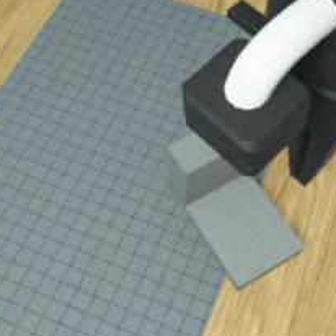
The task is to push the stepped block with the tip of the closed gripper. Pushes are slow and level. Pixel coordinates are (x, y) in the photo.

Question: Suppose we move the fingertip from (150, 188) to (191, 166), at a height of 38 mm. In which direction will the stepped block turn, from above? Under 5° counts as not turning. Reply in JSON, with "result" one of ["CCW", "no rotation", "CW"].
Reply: {"result": "CW"}
